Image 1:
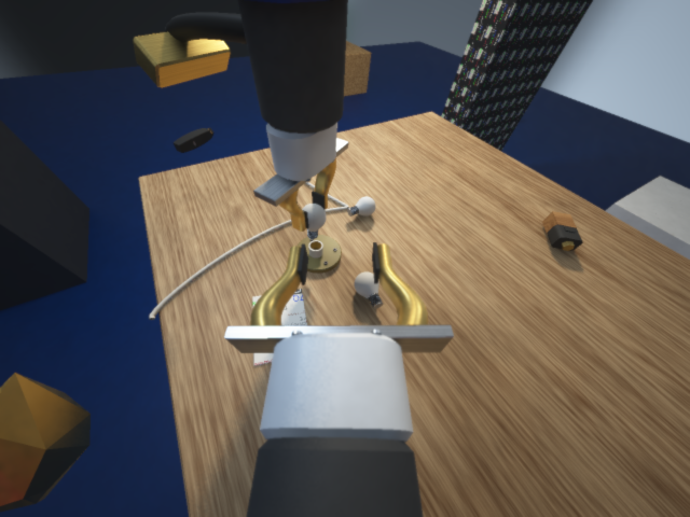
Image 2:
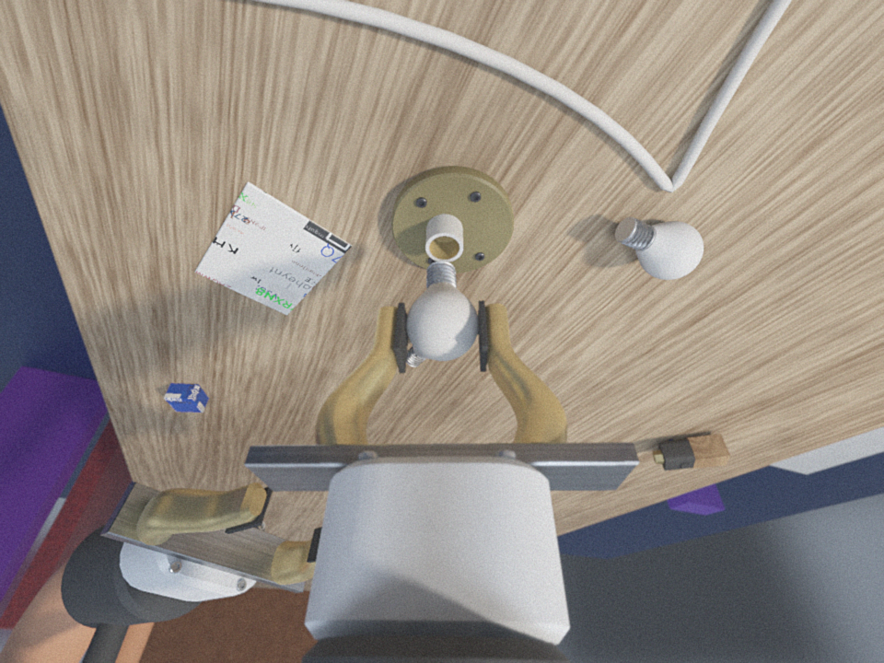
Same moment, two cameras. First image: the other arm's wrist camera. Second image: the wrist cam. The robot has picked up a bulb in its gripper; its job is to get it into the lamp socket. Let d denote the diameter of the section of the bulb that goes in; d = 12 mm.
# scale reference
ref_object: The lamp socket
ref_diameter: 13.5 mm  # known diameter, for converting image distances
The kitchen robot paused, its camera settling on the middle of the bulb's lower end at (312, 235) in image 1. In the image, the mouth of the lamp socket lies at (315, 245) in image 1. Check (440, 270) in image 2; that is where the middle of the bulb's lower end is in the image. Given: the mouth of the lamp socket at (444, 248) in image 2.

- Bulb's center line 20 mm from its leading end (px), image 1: (313, 222)
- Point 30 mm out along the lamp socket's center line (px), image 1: (315, 227)
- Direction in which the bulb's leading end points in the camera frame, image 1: [-0.10, 0.60, 0.79]
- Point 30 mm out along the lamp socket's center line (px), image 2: (444, 298)
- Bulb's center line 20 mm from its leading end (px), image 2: (442, 309)
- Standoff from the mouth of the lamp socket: 16.8 mm
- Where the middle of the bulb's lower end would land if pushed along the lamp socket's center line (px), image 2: (441, 243)
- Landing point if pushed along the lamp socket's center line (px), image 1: (313, 245)
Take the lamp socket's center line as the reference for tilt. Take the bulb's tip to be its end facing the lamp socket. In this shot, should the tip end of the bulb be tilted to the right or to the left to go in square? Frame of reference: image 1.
It should be tilted to the right.
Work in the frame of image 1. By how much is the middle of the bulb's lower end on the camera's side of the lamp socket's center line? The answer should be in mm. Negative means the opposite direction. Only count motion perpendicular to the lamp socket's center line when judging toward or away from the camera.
-0.6
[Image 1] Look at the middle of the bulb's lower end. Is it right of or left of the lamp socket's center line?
Left
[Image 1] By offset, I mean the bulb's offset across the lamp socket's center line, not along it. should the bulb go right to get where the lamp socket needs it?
yes
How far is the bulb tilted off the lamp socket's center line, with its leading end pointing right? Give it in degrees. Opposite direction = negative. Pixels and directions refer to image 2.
-2
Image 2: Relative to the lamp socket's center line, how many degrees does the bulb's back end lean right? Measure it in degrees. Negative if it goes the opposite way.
2
